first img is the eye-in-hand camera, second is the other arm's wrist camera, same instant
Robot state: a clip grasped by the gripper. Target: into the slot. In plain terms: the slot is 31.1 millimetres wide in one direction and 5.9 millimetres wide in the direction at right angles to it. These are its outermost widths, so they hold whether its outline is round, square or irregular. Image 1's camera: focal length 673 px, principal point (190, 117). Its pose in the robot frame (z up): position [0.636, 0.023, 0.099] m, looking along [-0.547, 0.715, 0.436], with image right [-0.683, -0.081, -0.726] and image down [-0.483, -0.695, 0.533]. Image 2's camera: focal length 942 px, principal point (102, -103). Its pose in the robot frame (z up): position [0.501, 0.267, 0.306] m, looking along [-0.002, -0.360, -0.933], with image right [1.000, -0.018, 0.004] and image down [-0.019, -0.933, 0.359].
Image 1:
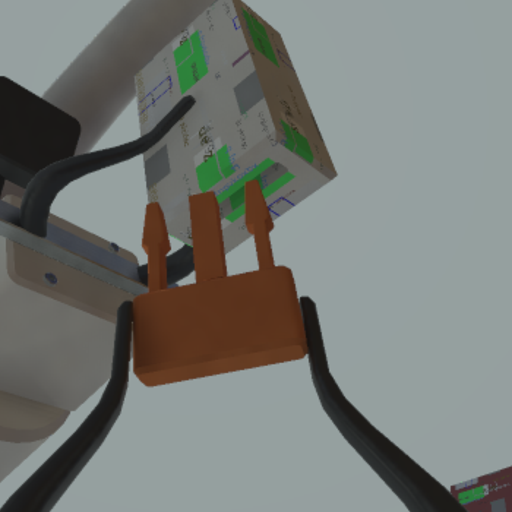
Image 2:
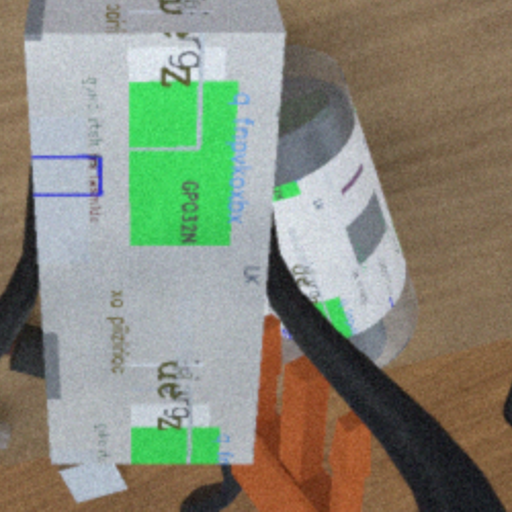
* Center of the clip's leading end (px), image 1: (203, 198)
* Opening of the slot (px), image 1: (242, 196)
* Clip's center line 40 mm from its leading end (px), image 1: (220, 357)
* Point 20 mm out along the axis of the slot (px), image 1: (256, 252)
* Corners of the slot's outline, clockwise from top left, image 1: (196, 220), (276, 160), (290, 170), (210, 228)
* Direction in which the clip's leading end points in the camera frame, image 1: [-0.07, -0.70, 0.71]
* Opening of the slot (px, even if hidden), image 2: (167, 318)
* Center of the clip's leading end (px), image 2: (307, 368)
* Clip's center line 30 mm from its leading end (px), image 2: (298, 487)
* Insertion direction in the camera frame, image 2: [-0.02, -0.91, -0.42]
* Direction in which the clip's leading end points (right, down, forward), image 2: [-0.02, -0.94, -0.34]
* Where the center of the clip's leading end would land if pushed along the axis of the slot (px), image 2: (315, 291)
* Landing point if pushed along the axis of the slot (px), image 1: (193, 143)

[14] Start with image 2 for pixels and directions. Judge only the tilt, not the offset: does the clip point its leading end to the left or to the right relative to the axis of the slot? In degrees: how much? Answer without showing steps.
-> Left, 1°

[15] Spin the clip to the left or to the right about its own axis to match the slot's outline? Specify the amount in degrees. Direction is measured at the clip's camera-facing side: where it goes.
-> Left, 29°

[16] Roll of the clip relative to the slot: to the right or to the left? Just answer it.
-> Right

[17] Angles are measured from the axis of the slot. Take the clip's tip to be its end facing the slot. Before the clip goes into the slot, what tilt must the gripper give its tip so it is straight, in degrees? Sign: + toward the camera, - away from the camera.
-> +5°

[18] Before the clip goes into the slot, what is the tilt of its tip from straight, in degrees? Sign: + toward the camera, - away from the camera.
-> -5°

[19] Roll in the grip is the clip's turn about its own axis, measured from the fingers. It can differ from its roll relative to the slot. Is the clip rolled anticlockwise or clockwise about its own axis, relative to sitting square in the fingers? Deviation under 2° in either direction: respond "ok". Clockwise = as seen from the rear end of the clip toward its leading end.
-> Anticlockwise

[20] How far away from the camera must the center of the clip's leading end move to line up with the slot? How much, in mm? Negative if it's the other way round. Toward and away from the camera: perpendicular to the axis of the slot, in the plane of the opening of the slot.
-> -9.9

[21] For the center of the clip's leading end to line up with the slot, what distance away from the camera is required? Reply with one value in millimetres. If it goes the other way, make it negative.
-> -9.9

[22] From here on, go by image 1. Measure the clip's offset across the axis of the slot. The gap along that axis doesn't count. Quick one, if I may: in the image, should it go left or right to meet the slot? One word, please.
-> right
